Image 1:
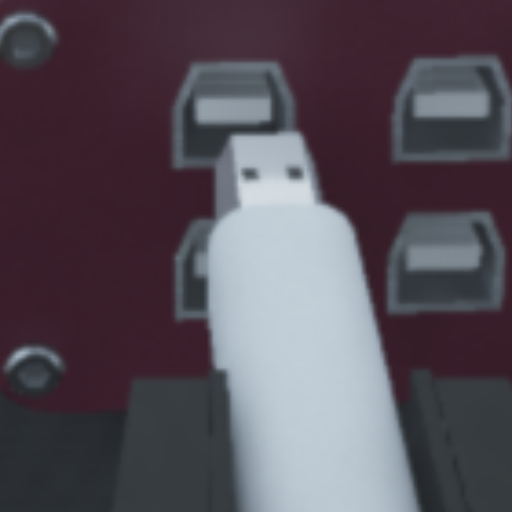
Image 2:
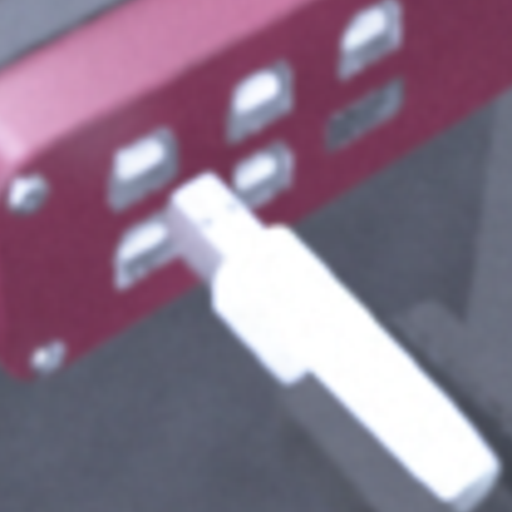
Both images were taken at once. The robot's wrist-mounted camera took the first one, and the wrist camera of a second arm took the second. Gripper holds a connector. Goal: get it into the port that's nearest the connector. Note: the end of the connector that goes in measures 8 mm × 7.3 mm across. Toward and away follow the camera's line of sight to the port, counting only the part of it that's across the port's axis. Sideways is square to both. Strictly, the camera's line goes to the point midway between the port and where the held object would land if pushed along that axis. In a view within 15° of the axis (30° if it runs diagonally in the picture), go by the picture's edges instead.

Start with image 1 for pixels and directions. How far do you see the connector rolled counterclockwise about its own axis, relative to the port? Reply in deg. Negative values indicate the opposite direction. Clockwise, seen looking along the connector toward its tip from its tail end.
0.0
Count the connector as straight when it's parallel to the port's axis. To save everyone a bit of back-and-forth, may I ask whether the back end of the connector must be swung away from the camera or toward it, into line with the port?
Toward
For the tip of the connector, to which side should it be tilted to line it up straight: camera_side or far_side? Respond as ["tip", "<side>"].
["tip", "far_side"]
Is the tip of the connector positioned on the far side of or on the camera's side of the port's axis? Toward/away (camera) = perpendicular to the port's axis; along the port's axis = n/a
far side
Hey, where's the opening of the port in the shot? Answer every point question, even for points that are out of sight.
(234, 114)
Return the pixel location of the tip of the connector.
(264, 170)
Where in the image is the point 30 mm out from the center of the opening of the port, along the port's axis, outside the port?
(270, 304)
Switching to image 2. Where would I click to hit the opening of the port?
(143, 167)
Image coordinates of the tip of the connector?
(189, 201)
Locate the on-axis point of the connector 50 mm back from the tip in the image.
(453, 489)
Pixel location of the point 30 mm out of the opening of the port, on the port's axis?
(298, 313)
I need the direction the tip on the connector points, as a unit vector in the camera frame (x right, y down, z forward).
[-0.65, -0.69, 0.31]
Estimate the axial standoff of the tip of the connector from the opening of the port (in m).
0.007 m
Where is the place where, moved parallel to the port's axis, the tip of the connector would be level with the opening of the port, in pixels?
(156, 171)
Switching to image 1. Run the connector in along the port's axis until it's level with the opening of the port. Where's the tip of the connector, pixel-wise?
(256, 134)
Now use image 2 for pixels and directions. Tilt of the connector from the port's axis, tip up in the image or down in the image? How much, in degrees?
up, 3.8°
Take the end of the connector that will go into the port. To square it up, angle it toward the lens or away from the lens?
Away from the lens
